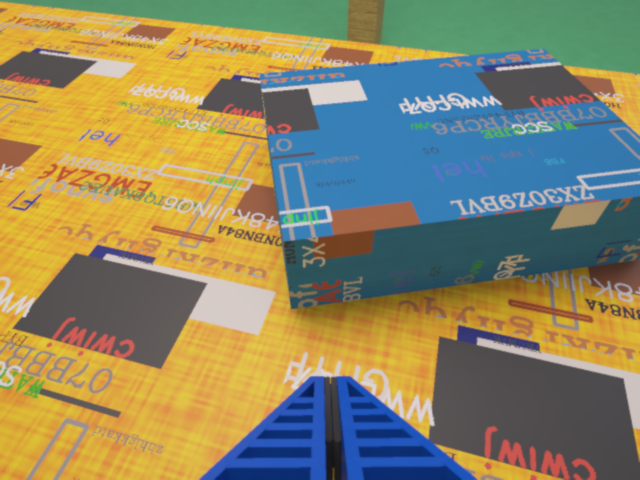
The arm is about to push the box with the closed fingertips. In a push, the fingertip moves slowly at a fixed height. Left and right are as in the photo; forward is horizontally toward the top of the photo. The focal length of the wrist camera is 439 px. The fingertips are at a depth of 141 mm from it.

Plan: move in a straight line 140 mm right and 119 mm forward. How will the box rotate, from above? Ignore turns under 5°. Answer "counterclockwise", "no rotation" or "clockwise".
counterclockwise

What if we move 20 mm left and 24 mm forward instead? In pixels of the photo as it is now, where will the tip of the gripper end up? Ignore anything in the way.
[274, 328]

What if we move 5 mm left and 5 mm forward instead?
[315, 379]
